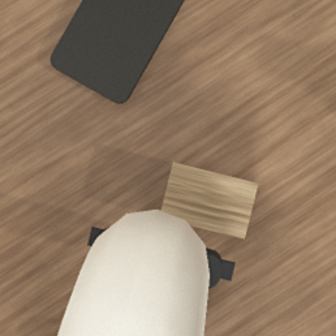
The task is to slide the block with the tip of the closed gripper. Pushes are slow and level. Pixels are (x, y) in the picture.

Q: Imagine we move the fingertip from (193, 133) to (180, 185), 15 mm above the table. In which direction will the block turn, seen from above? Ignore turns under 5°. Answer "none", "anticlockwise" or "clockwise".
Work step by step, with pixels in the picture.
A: In the picture, it goes mostly down.
The center of mass is at (209, 200).
The push's line passes left of the center of mass.
Pushing down, left of the center of mass, turns it counterclockwise.
Answer: anticlockwise
